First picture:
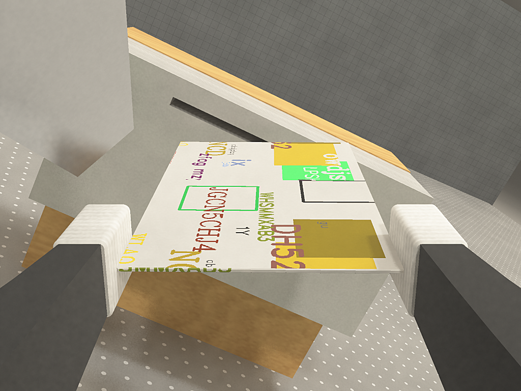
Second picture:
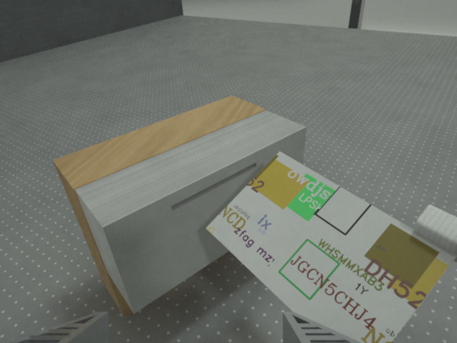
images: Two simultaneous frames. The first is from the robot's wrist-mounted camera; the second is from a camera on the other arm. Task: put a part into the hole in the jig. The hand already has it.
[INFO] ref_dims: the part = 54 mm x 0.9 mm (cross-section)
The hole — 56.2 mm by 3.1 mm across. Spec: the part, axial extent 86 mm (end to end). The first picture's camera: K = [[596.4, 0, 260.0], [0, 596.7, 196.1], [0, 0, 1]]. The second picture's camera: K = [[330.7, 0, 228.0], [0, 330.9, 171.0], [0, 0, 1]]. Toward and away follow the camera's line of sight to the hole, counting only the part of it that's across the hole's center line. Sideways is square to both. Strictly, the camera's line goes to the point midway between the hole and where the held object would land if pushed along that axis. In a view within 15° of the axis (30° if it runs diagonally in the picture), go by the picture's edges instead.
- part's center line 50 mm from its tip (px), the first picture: [262, 200]
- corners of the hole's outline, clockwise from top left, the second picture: [171, 206], [256, 162], [256, 167], [171, 211]

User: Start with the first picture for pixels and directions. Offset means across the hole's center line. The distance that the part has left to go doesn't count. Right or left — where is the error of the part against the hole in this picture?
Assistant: Right

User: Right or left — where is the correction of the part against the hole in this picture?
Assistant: Left

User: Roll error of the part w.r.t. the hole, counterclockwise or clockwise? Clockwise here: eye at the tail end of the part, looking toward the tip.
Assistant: counterclockwise

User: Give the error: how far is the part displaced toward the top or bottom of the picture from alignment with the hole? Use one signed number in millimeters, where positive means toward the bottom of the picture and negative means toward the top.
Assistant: -1 mm

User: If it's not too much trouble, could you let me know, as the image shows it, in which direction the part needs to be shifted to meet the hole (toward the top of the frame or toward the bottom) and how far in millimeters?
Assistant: Toward the bottom of the frame, 1 mm
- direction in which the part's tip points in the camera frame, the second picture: [-0.64, -0.47, 0.61]
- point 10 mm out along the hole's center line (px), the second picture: [229, 193]
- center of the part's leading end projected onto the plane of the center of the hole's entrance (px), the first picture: [263, 133]
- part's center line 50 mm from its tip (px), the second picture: [326, 250]
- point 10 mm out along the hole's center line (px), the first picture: [245, 142]
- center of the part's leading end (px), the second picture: [243, 188]

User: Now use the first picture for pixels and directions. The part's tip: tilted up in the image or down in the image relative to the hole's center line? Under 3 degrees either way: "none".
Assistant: up

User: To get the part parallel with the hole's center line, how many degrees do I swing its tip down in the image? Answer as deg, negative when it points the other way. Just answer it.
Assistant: +3.9
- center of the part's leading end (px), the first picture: [264, 143]

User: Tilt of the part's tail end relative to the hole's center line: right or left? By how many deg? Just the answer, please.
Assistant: left, 1.5 degrees
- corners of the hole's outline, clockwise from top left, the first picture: [172, 96], [319, 166], [315, 173], [169, 105]
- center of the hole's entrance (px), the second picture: [217, 185]
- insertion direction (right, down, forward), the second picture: [-0.63, -0.41, 0.66]
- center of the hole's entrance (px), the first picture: [245, 136]
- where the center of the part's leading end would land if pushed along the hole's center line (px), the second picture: [224, 175]
